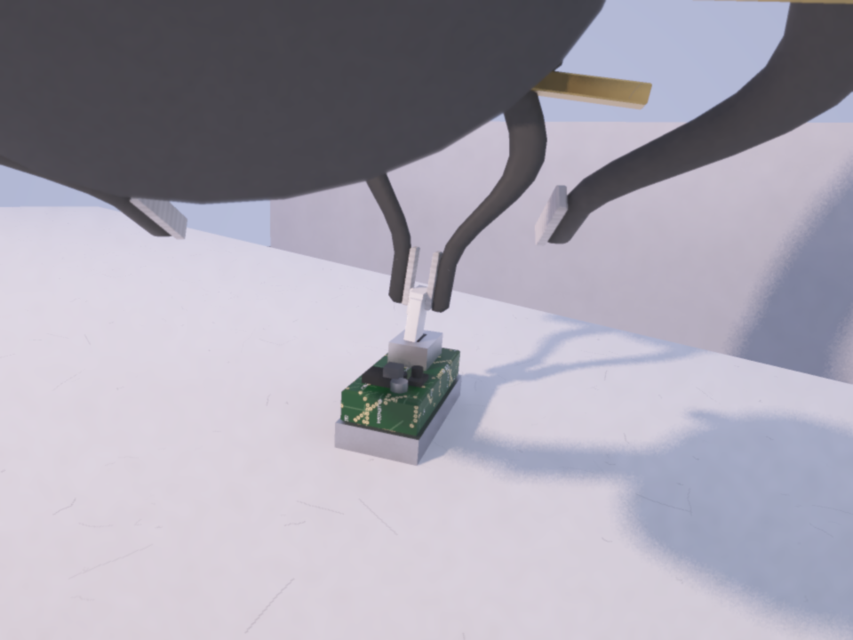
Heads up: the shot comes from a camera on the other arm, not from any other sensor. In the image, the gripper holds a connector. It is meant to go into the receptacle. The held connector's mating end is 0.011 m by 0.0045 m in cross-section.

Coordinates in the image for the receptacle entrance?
[416, 337]
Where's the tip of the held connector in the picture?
[413, 337]
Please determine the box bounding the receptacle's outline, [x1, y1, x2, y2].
[405, 332, 427, 342]
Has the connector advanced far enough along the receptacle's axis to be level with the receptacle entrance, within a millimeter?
yes
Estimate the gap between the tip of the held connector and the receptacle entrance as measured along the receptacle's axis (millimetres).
0.4
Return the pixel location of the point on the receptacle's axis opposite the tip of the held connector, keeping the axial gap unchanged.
[417, 336]
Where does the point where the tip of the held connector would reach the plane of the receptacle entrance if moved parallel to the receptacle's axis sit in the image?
[413, 338]
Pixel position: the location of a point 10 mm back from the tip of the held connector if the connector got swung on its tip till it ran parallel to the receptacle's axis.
[415, 311]
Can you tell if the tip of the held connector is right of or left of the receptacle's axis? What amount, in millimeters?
1.3 mm left
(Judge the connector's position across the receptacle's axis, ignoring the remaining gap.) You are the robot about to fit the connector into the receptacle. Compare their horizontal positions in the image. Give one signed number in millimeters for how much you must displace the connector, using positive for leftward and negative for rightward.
-1.3 mm
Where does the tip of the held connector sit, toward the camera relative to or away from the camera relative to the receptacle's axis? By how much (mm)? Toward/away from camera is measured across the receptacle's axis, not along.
1.5 mm toward
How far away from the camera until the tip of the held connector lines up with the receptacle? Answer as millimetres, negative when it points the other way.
1.5
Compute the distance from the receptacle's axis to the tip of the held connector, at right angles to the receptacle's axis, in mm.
1.9
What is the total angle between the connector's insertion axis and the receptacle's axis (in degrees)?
5
